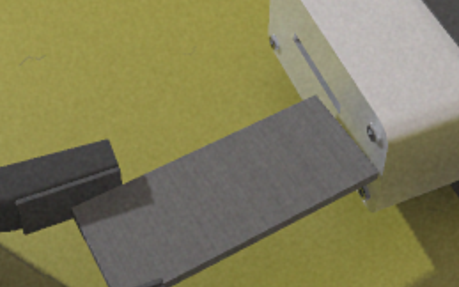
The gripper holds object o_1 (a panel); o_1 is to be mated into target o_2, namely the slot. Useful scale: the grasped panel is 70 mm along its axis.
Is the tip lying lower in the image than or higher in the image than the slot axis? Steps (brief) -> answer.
Tip at [346, 135], slot at [316, 71]
Gap along the axis ≈ 2.0 mm
Pushed straight in, it lands at [352, 132]
Its miss has a component of 69.7 px toward the bottom of the picture
Scale that way ≈ 3.84 px/mm
Offset = 69.7 / 3.84 = 18.2 mm
Answer: lower
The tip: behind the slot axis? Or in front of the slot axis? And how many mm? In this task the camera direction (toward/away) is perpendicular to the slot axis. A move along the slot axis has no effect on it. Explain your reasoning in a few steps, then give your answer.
Tip at [346, 135], slot at [316, 71]
Gap along the axis ≈ 2.0 mm
Pushed straight in, it lands at [352, 132]
Its miss has a component of 14.8 px toward the viewer
Scale that way ≈ 1.29 px/mm
Offset = 14.8 / 1.29 = 11.5 mm
Answer: in front, 11.5 mm
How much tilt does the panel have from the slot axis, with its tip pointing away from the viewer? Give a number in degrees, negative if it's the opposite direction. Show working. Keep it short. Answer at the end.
If it were straight, the panel would be seen about 70° from end-on
It's seen about 66° from end-on
Its rear end leans 70 - 66 = 4° toward the viewer, so its tip points away from the viewer
Answer: 4
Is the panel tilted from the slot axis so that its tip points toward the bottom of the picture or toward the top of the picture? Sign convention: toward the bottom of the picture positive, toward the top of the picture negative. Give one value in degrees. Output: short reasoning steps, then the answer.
Tip at [346, 135]
50 mm back along its center line: [173, 220]
If it were straight, that would be at [162, 199]
The difference has a component of 22.6 px toward the bottom of the picture
At about 4.31 px/mm, that's 22.6 / 4.31 = 5.2 mm
Its rear end leans asin(5.2 / 50) = 6° that way, so its tip points toward the top of the picture
Answer: -6
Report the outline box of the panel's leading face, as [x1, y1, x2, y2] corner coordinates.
[315, 94, 379, 178]
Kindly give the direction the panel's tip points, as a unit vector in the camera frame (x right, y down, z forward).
[0.86, -0.32, 0.39]
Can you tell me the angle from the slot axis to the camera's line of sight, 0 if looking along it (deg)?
70°
